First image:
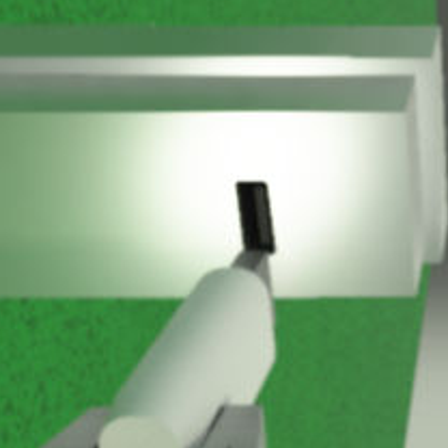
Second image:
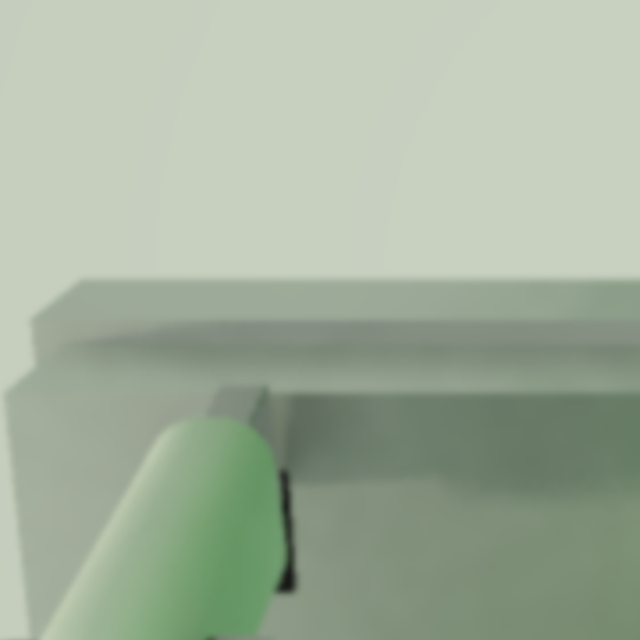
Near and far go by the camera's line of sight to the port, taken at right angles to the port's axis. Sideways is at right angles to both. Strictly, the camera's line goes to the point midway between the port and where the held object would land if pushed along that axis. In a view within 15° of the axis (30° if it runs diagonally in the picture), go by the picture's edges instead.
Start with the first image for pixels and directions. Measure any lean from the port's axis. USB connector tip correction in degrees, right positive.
-4

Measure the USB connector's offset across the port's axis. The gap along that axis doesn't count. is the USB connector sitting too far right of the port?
yes

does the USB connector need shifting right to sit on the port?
no

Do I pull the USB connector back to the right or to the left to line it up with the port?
left

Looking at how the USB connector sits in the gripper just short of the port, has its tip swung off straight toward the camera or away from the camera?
Its tip has swung 5° away from the camera.

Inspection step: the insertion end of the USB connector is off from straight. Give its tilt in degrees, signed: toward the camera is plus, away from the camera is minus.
-5°

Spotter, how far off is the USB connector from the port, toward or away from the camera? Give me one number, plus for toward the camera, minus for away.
-9.2 mm

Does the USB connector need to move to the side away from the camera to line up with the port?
No
